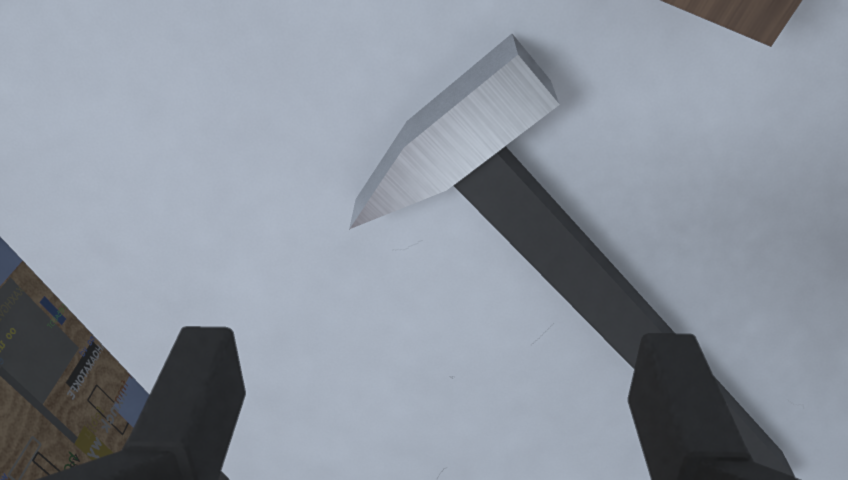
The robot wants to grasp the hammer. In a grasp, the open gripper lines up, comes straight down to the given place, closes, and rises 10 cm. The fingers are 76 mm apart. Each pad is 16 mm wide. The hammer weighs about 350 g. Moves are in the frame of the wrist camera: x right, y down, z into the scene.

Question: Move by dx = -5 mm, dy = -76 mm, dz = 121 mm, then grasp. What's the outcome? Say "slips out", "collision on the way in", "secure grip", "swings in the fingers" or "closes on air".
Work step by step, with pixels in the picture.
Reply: Open fingertips: (313, 99) and (519, 101)
Their height above the table: 4 mm
Way in: a finger hits the hammer at (554, 99).
Answer: collision on the way in
